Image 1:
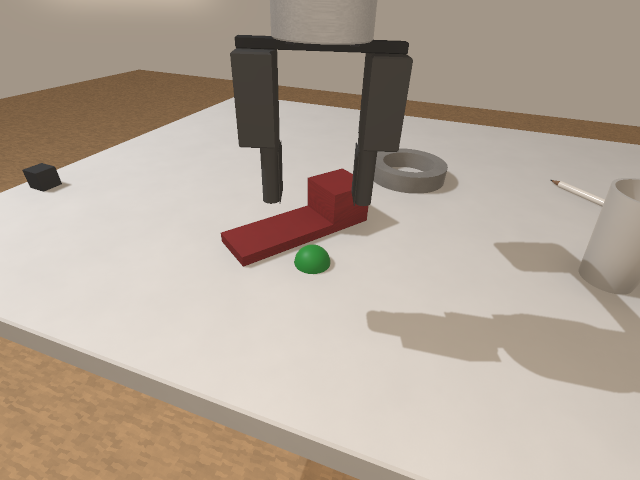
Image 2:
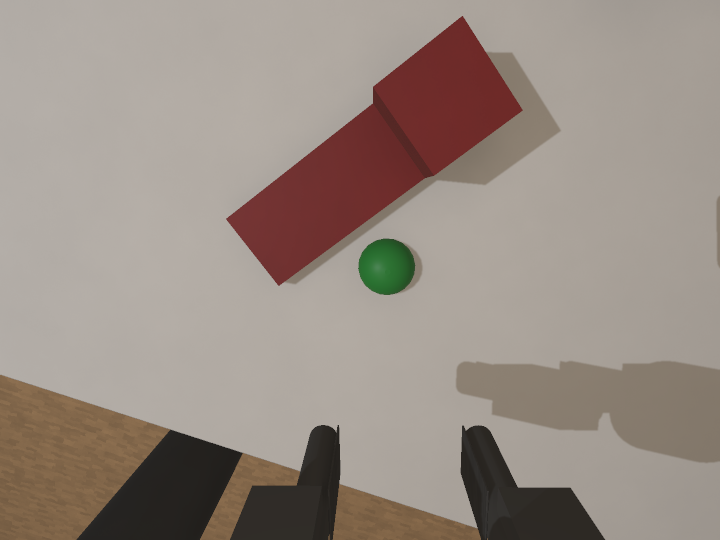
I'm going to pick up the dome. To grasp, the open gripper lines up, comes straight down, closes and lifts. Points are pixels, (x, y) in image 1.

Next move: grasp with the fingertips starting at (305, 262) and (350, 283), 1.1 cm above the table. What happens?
A finger hits the dome on the way in.
